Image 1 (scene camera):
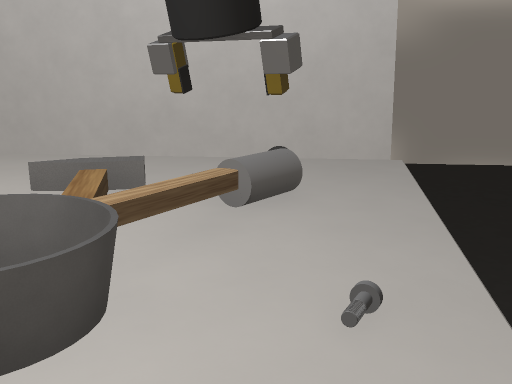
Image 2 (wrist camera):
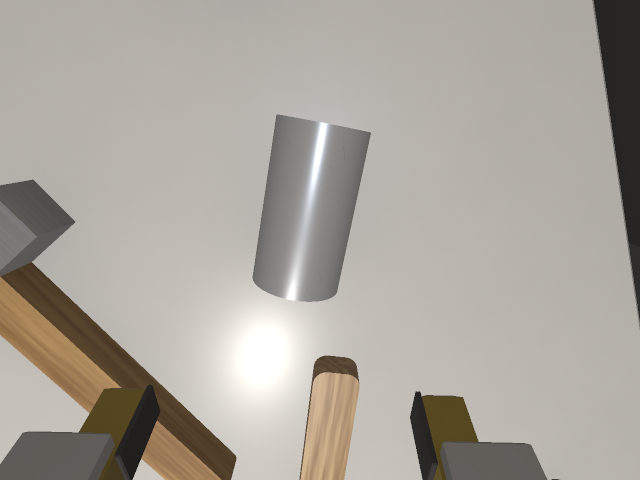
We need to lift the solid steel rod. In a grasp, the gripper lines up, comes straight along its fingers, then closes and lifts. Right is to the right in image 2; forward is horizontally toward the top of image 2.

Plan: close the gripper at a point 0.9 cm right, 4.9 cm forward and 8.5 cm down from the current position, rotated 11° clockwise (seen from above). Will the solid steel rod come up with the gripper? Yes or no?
Yes

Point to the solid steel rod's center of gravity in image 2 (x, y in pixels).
(308, 207)
